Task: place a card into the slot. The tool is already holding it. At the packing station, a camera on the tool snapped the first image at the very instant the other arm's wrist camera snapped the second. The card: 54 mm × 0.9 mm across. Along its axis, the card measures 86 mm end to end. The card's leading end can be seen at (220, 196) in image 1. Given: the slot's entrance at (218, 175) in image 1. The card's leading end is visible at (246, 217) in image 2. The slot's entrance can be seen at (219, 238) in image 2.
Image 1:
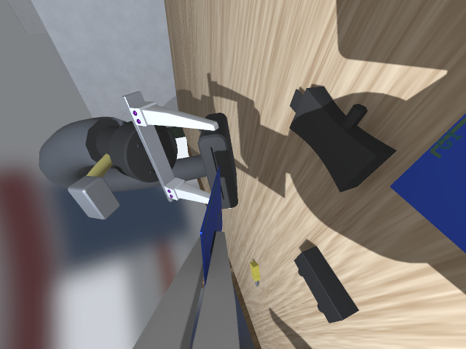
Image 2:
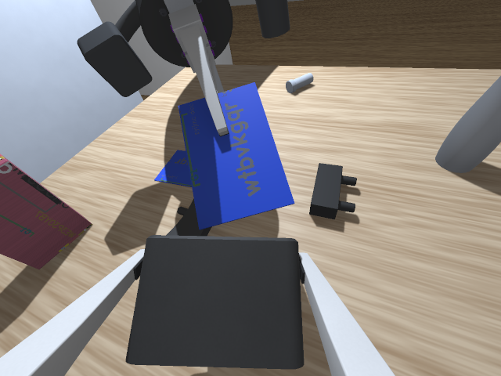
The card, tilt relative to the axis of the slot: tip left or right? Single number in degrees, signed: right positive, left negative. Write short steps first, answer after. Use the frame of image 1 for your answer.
Tip at (220, 196)
50 mm back along its center line: (214, 233)
If it were straight, that would be at (218, 249)
The difference has a component of 4.6 px left
At about 1.63 px/mm, that's 4.6 / 1.63 = 2.8 mm
Its rear end leans asin(2.8 / 50) = 3° that way, so its tip points right
Final answer: 3

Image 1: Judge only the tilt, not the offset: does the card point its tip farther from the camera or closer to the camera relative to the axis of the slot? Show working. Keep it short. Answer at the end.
If it were straight, the card would be seen about 41° from end-on
It's seen about 26° from end-on
Its rear end leans 41 - 26 = 15° closer to the camera, so its tip points farther from the camera
Final answer: farther

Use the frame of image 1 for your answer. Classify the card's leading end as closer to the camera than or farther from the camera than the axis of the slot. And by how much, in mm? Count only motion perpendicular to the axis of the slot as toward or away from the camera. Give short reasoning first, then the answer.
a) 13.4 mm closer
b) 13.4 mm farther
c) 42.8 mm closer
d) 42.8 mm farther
Image 1: tip at (220, 196), slot at (218, 175)
Image 2: tip at (246, 217), slot at (219, 238)
Let g be the gap along the axis, d the offset away from image 1's camera, and s the offset to the right in image 1
s ≈ 3.3 mm
In image 1 it looks 17.6 mm out along the axis: 0.58 g + 0.82 d - 0.01 s = 17.6
In image 2 it looks 11.7 mm out along the axis: 1.0 g + 0.04 d - 0.09 s = 11.7
Solving: g = 11.5 mm, d = 13.4 mm
Final answer: b

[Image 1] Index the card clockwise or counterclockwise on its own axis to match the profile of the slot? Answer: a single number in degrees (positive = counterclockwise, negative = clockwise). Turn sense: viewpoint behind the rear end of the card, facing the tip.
7
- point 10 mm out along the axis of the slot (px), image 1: (217, 182)
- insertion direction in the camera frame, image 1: [-0.02, -0.57, 0.82]
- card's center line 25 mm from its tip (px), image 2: (236, 175)
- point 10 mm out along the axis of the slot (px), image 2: (221, 219)
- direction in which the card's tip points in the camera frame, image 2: [0.24, 0.92, -0.32]
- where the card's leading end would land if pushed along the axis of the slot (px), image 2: (245, 238)
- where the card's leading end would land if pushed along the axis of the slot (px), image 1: (221, 188)
